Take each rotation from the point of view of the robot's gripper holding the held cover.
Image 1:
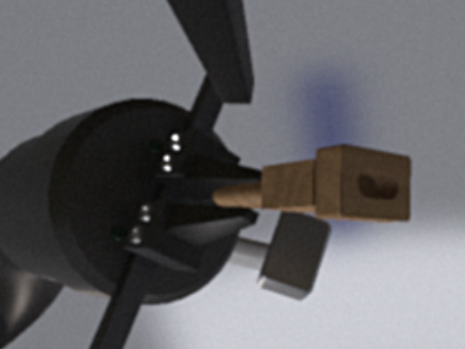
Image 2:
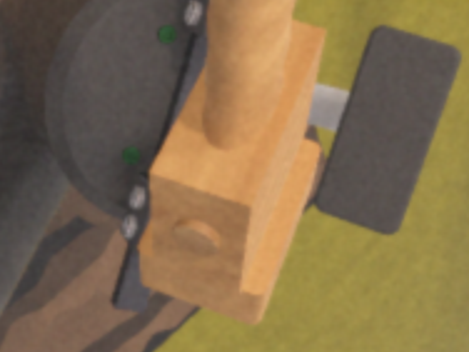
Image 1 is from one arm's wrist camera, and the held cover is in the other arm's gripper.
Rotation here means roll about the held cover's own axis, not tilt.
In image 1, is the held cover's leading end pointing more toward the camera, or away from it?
toward

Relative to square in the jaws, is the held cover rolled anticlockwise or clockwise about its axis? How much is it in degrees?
22° clockwise
